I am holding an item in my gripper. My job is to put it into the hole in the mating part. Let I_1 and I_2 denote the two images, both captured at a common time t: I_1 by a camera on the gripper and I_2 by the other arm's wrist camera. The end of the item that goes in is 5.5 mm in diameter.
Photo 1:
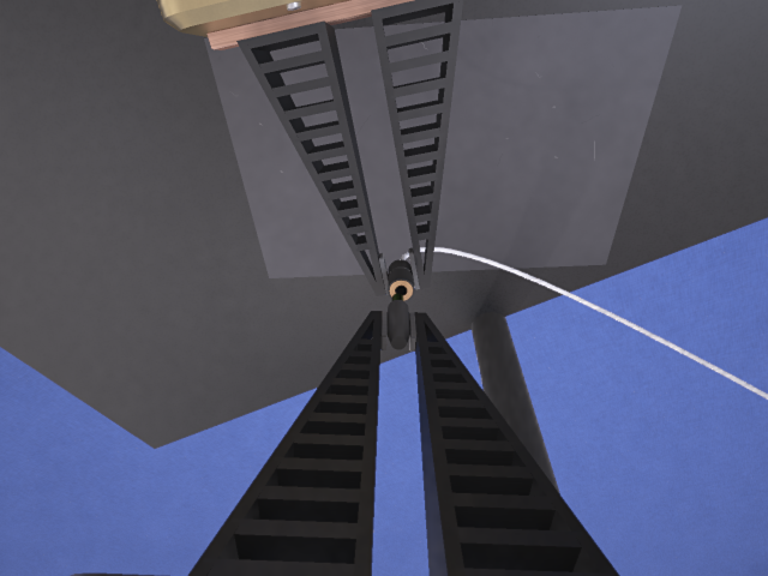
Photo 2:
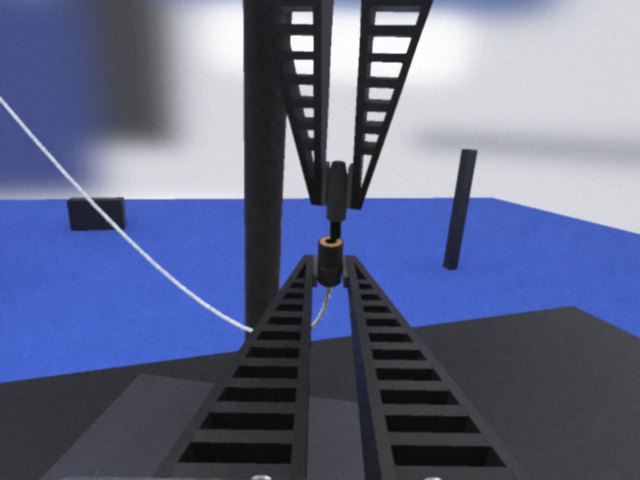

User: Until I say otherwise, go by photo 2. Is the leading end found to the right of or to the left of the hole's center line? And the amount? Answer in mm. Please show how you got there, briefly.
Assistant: Leading end at [335, 238], hole at [330, 241]
Gap along the axis ≈ 0.2 mm
Pushed straight in, it lands at [335, 238]
Its miss has a component of 4.1 px right
Scale that way ≈ 2.03 px/mm
Offset = 4.1 / 2.03 = 2.0 mm
=> right, 2.0 mm
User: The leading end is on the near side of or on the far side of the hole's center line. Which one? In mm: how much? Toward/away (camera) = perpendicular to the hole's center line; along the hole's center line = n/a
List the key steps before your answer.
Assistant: Photo 2: leading end at [335, 238], hole at [330, 241]
Photo 1: leading end at [397, 297], hole at [401, 290]
Let g be the gap along the axis, d the offset away from photo 2's camera, and s the offset to the right in photo 2
s ≈ 2.0 mm
In photo 2 it looks 1.6 mm out along the axis: 0.89 g + 0.46 d = 1.6
In photo 1 it looks 3.1 mm out along the axis: 0.46 g + 0.89 d + 0.08 s = 3.1
Solving: g = 0.1 mm, d = 3.2 mm
=> far side, 3.2 mm
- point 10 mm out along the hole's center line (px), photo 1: [401, 301]
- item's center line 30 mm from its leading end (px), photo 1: [398, 331]
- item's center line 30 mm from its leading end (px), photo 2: [337, 180]
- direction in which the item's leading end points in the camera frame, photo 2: [-0.02, 0.89, 0.45]
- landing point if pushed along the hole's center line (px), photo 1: [397, 297]
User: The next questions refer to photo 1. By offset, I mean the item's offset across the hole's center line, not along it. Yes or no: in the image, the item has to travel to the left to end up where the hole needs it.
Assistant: No
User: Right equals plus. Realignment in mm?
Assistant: 1.7 mm
